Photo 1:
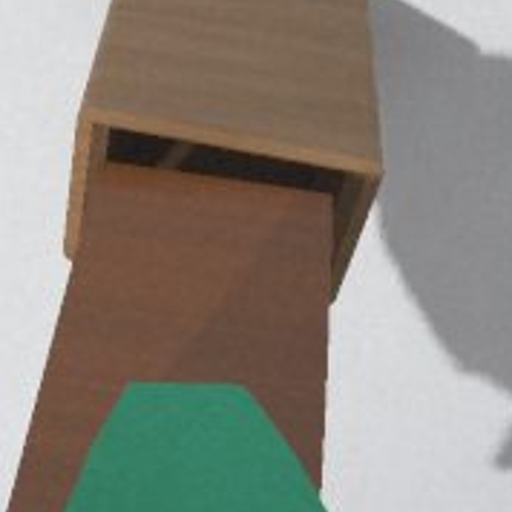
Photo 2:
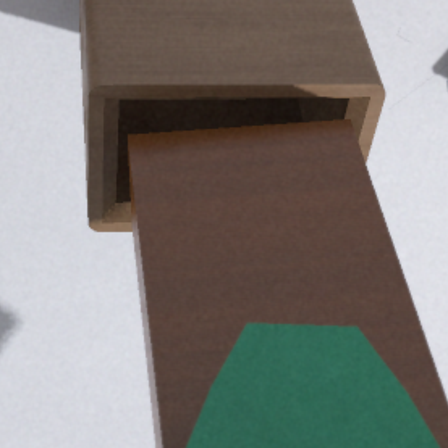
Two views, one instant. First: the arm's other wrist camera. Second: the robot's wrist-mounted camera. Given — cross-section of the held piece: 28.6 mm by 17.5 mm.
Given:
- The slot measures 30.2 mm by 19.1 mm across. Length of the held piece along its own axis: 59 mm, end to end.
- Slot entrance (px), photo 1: [215, 214]
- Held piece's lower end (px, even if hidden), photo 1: [209, 225]
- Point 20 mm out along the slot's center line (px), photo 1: [201, 331]
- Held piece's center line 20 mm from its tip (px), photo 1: [191, 345]
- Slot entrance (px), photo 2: [230, 162]
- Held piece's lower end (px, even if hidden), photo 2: [236, 173]
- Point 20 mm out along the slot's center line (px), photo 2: [251, 276]
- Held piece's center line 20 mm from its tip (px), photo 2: [261, 288]
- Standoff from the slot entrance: 2 mm
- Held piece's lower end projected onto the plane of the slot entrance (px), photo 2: [234, 162]
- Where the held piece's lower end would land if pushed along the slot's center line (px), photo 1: [210, 214]
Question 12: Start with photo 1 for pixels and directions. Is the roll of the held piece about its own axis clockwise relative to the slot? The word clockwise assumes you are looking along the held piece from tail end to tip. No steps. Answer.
No
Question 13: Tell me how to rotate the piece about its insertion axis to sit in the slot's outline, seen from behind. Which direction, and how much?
Clockwise, 4 degrees
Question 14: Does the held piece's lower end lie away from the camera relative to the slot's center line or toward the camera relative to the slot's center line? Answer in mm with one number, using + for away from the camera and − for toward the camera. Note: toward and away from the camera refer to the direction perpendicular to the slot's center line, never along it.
0
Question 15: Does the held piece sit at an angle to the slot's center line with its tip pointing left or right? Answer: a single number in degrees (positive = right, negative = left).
1
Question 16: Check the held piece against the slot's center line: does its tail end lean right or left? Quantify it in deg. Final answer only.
Left, 1 degree
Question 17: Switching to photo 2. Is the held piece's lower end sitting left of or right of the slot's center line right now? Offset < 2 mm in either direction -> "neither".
neither
